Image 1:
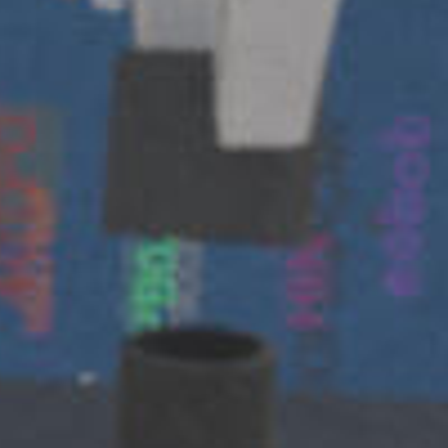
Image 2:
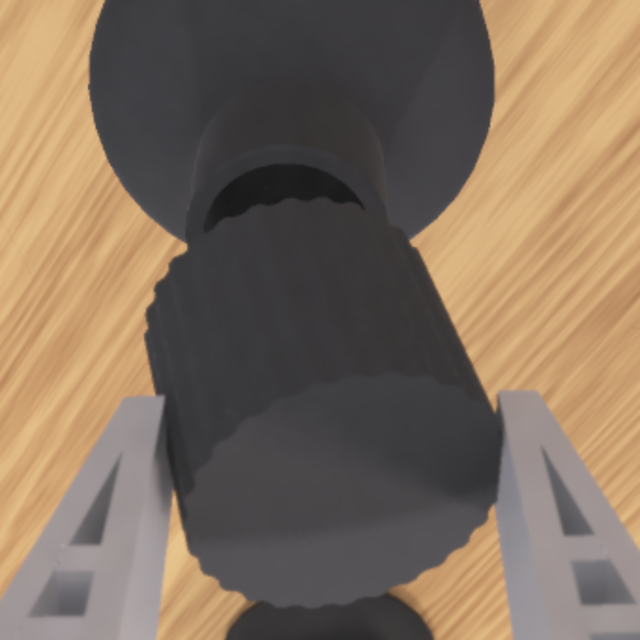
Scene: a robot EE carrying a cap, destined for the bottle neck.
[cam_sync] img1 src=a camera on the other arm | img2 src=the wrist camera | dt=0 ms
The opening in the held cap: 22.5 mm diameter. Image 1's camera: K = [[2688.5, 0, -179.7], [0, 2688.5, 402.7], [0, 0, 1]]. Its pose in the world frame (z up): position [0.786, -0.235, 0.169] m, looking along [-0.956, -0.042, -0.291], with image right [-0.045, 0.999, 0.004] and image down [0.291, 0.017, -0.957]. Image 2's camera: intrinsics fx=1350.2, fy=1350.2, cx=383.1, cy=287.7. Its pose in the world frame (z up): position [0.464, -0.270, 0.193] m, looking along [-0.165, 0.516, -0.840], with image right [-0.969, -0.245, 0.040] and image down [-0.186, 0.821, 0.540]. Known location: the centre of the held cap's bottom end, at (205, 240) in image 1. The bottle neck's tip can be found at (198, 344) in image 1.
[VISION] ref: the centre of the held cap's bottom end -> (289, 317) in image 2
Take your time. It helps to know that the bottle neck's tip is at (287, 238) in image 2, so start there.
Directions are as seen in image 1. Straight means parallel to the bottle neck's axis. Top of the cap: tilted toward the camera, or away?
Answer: Away
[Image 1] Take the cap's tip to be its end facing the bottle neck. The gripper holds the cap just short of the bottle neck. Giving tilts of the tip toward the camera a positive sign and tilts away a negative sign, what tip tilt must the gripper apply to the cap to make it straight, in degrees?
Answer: -14.4°
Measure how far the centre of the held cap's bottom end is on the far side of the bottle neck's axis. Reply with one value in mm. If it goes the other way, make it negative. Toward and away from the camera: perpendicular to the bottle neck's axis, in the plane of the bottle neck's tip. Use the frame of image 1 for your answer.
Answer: 0.6
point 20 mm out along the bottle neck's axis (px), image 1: (205, 192)
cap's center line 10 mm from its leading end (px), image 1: (211, 161)
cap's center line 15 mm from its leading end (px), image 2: (327, 429)
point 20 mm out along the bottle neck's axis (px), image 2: (283, 353)
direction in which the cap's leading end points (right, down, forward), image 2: [-0.26, -0.62, 0.74]
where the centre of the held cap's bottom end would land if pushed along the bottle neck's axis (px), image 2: (292, 241)
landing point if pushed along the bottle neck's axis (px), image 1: (200, 343)
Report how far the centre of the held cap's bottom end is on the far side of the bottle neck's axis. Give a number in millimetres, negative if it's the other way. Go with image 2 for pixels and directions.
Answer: 0.4
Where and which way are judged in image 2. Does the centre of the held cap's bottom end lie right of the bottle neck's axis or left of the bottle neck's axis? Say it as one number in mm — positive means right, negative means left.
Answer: 0.5
